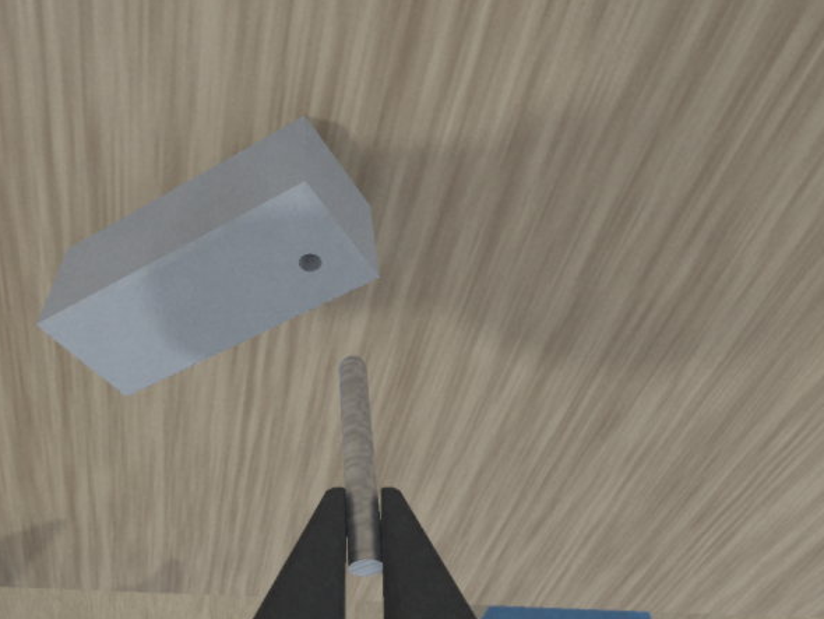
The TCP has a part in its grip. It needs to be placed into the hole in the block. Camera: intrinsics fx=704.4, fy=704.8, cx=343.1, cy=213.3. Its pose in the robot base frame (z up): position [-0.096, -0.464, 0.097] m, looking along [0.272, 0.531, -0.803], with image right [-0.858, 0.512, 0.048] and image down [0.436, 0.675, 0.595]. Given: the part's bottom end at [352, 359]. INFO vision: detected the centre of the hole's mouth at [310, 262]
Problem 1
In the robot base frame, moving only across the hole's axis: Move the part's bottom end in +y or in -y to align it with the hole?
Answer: +y
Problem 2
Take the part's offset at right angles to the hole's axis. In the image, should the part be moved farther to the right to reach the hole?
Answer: No
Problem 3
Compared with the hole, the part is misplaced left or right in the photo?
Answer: Right
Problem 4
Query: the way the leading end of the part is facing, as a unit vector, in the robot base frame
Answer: [-0.02, -0.04, -1.00]
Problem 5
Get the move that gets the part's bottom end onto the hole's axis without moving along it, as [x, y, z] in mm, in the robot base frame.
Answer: [8.9, 3.0, 0.0]
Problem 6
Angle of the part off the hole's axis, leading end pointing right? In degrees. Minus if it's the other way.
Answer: 0
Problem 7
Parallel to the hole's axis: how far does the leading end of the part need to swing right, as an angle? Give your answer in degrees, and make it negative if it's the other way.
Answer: 0
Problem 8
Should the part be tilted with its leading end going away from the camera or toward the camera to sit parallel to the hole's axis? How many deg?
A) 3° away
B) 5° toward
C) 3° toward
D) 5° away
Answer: A
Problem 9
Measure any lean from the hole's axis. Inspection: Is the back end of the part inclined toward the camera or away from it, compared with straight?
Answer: The back end is inclined 3° away from the camera.
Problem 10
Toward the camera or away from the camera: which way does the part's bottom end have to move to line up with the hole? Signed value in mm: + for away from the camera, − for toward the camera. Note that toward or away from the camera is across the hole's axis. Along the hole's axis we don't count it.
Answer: 7.0
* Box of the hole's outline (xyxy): [298, 253, 321, 271]
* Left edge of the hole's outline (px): [298, 263]
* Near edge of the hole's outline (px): [309, 253]
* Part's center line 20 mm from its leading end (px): [360, 484]
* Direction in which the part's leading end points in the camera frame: [-0.04, -0.63, 0.78]
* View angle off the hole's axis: 40°
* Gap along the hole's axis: 30.6 mm
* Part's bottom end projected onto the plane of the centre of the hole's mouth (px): [342, 232]
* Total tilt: 3°
